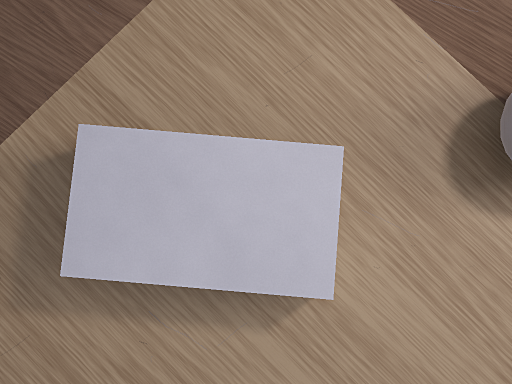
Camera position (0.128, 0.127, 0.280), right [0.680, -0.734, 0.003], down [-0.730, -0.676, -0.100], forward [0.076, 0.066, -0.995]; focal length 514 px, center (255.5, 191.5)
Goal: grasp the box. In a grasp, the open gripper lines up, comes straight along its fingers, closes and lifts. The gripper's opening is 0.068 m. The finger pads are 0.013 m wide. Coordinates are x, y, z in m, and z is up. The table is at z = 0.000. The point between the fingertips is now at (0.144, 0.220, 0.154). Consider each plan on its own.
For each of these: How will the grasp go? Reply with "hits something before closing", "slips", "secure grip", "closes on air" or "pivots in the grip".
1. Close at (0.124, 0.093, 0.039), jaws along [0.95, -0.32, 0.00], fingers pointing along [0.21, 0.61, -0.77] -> slips
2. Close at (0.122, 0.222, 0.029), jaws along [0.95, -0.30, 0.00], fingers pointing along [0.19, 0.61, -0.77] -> slips
